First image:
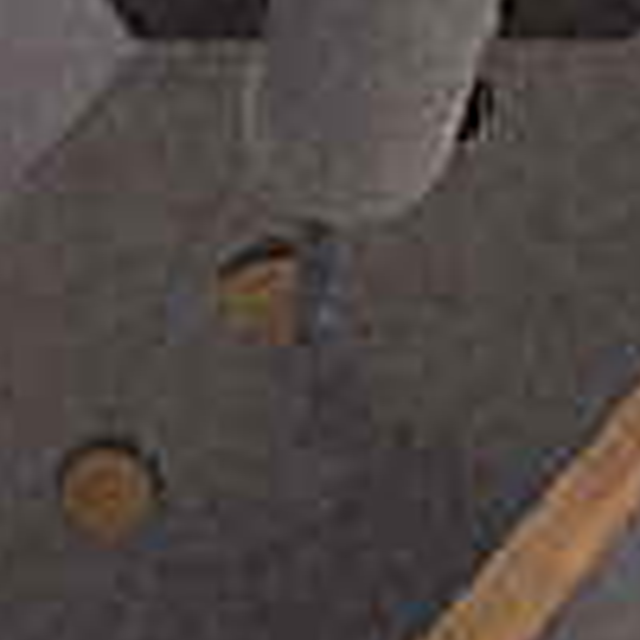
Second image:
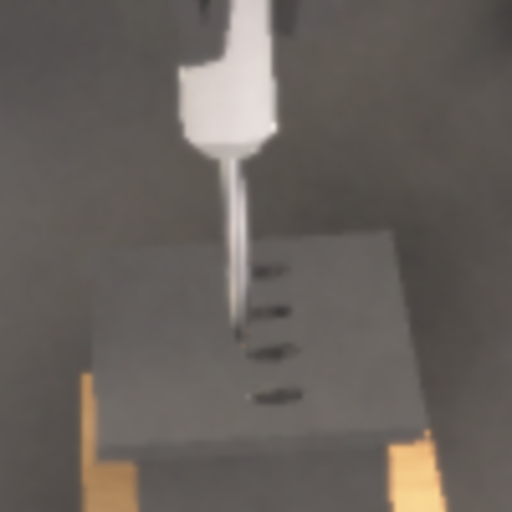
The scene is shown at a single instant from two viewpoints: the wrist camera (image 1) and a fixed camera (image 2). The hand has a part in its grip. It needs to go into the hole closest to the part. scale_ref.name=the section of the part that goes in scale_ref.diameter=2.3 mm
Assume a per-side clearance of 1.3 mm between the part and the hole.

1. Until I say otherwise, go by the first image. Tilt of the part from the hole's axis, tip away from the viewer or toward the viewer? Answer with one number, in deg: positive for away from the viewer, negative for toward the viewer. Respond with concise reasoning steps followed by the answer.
If it were straight, the part would be seen about 24° from end-on
It's seen about 24° from end-on
Its back end leans 24 - 24 = 0°
Answer: 0
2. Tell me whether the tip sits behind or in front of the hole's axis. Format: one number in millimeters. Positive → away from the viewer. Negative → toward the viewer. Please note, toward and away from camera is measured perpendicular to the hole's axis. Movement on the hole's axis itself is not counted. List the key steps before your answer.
The first image: tip at (299, 342), hole at (274, 291)
The second image: tip at (242, 348), hole at (271, 351)
Let g be the gap along the axis, d the offset away from the first image's camera, and s the offset to the right in the first image
s ≈ 1.8 mm
In the first image it looks -2.2 mm out along the axis: 0.42 g + 0.91 d - 0.02 s = -2.2
In the second image it looks 0.5 mm out along the axis: 0.95 g - 0.27 d - 0.15 s = 0.5
Solving: g = 0.1 mm, d = -2.4 mm
Answer: -2.4
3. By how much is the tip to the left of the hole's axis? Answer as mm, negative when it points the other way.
-1.8
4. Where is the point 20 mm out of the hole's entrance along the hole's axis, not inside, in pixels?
(314, 76)
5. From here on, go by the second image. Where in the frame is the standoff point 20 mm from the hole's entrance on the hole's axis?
(259, 150)
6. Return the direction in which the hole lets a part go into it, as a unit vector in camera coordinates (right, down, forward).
[0.06, 0.95, 0.30]
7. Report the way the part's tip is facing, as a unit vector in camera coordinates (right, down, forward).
[0.06, 0.95, 0.30]
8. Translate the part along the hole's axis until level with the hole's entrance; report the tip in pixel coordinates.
(242, 349)
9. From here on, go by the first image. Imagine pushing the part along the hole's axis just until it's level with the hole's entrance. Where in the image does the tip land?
(298, 344)
